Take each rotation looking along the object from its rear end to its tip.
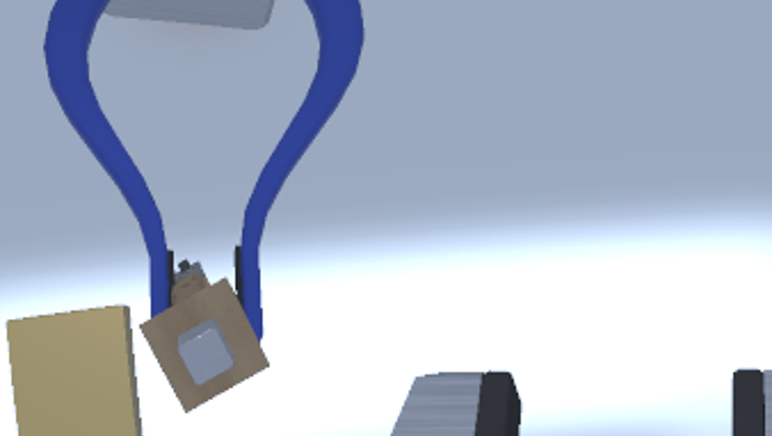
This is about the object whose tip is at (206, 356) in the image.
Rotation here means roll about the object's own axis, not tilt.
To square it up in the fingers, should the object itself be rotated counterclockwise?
Yes
